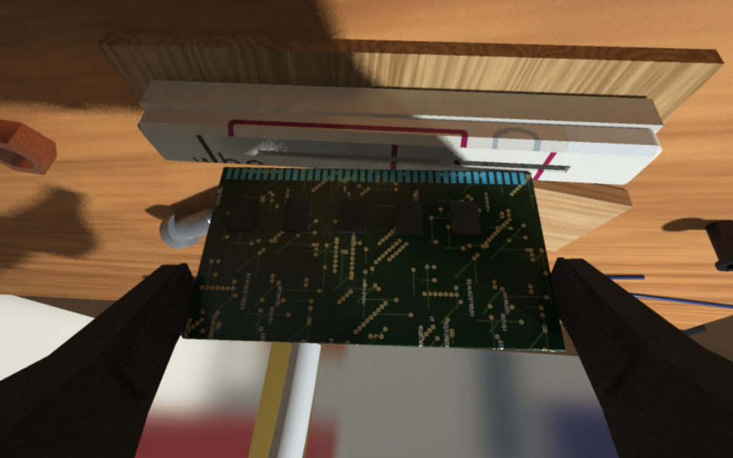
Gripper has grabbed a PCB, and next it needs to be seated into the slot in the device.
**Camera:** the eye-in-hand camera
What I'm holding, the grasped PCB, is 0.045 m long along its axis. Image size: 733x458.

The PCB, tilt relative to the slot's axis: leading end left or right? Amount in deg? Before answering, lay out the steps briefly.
Leading end at x=374, y=170
30 mm back along its center line: x=372, y=278
If it were straight, that would be at x=365, y=275
The difference has a component of 6.8 px right
At about 4.3 px/mm, that's 6.8 / 4.3 = 1.6 mm
Its rear end leans asin(1.6 / 30) = 3° that way, so its leading end points left
Answer: Left, 3 degrees
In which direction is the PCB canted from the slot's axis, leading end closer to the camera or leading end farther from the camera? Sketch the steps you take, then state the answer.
Leading end at x=374, y=170
30 mm back along its center line: x=372, y=278
If it were straight, that would be at x=365, y=275
The difference has a component of 2.8 px farther from the camera
At about 1.46 px/mm, that's 2.8 / 1.46 = 1.9 mm
Its rear end leans asin(1.9 / 30) = 4° that way, so its leading end points closer to the camera
Answer: Closer
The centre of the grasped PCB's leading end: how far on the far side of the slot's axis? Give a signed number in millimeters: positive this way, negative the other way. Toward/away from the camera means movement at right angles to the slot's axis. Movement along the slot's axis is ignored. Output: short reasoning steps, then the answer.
Leading end at x=374, y=170, slot at x=406, y=161
Gap along the axis ≈ 2.4 mm
Pushed straight in, it lands at x=375, y=163
Its miss has a component of 4.2 px farther from the camera
Scale that way ≈ 2.36 px/mm
Offset = 4.2 / 2.36 = 1.8 mm
Answer: 1.8
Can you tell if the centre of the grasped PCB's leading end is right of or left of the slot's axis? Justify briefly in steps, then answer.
Leading end at x=374, y=170, slot at x=406, y=161
Gap along the axis ≈ 2.4 mm
Pushed straight in, it lands at x=375, y=163
Its miss has a component of 30.6 px left
Scale that way ≈ 3.7 px/mm
Offset = 30.6 / 3.7 = 8.3 mm
Answer: Left
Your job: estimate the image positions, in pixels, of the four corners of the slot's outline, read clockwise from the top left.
x=259, y=151, x=563, y=166, x=559, y=171, x=261, y=156
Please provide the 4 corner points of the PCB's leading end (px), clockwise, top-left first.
x=230, y=166, x=523, y=171, x=521, y=174, x=232, y=169
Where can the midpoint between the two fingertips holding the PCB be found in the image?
x=371, y=276
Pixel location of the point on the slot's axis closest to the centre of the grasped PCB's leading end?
x=406, y=168
